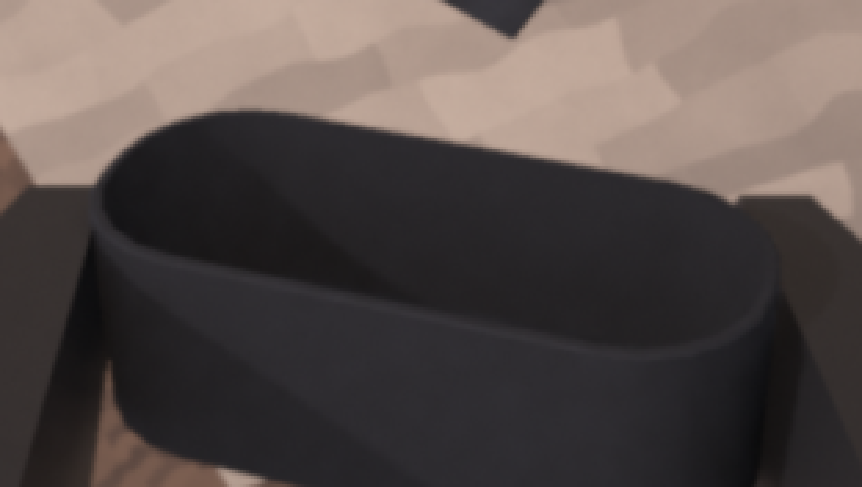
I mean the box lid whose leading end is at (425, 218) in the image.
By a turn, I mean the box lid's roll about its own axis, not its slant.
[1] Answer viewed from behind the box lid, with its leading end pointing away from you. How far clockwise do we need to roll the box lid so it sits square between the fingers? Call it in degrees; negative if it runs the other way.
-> +22
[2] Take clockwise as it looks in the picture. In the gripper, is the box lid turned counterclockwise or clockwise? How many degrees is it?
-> clockwise, 22°
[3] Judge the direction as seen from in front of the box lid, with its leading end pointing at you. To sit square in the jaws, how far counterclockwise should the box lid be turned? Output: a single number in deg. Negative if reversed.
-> +22
